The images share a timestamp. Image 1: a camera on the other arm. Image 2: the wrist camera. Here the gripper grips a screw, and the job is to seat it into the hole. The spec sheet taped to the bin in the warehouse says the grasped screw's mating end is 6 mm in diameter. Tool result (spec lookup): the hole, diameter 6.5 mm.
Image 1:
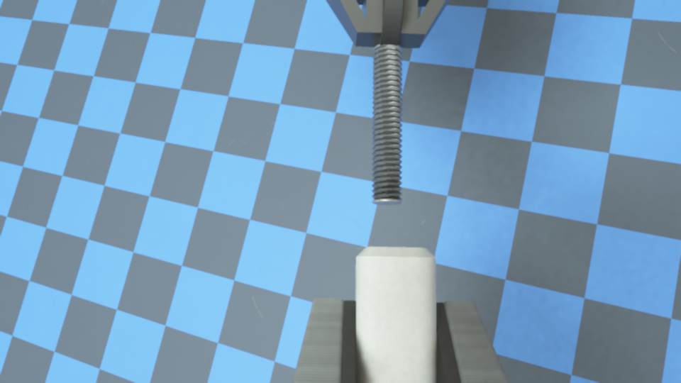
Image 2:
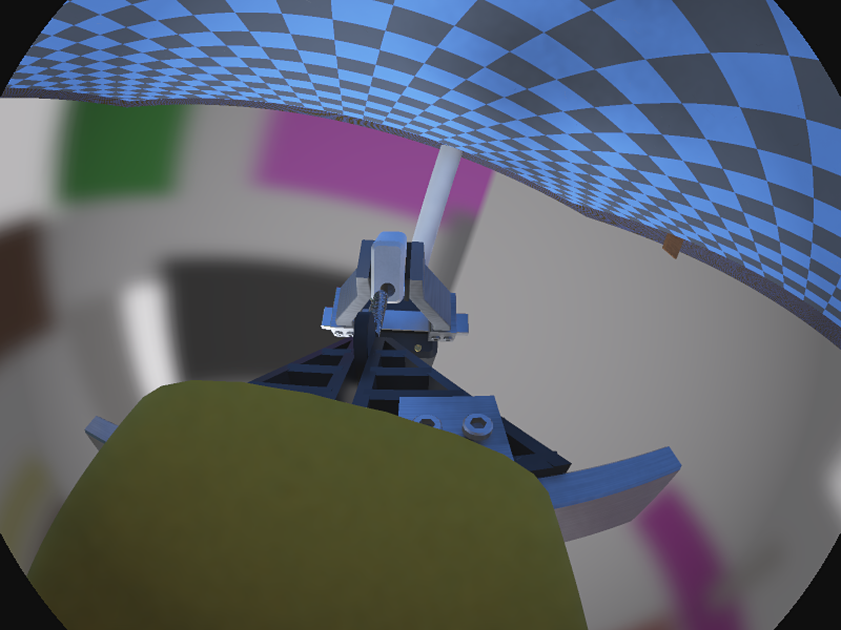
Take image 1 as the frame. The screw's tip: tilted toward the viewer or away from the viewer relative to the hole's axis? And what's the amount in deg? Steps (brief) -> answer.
Tip at [386, 203]
30 mm back along its center line: [387, 55]
If it were straight, that would be at [387, 55]
The difference has a component of 0.0 px away from the viewer
At about 2.15 px/mm, that's 0.0 / 2.15 = 0.0 mm
Its back end leans asin(0.0 / 30) = 0° that way
=> 0°
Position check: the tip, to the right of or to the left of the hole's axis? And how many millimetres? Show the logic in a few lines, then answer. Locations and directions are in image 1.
Tip at [386, 203], hole at [396, 247]
Gap along the axis ≈ 8.5 mm
Pushed straight in, it lands at [386, 247]
Its miss has a component of 9.8 px to the left
Scale that way ≈ 5.31 px/mm
Offset = 9.8 / 5.31 = 1.8 mm
=> Left, 1.8 mm
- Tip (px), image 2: [381, 296]
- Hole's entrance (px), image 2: [387, 290]
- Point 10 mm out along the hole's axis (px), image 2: [385, 299]
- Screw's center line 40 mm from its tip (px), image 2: [365, 352]
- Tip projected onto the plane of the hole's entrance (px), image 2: [383, 289]
